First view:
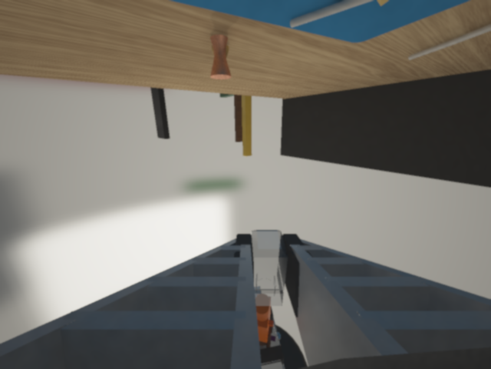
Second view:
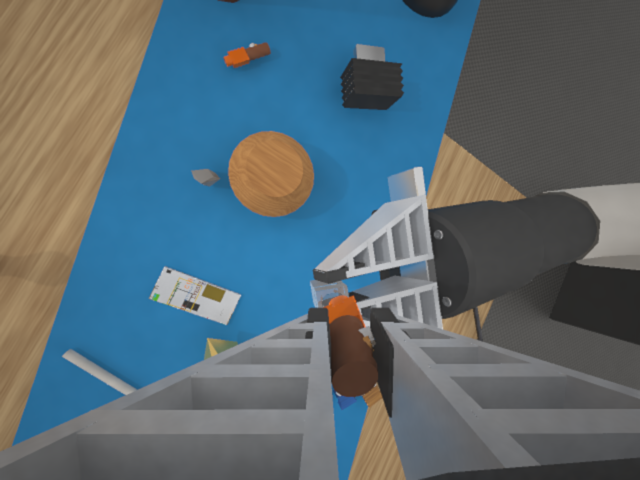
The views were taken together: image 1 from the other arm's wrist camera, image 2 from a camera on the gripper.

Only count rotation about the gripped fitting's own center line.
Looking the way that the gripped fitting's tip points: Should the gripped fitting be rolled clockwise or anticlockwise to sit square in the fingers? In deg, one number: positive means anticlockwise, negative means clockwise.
-21.6
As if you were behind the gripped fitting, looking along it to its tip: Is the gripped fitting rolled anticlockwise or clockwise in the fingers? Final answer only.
Anticlockwise
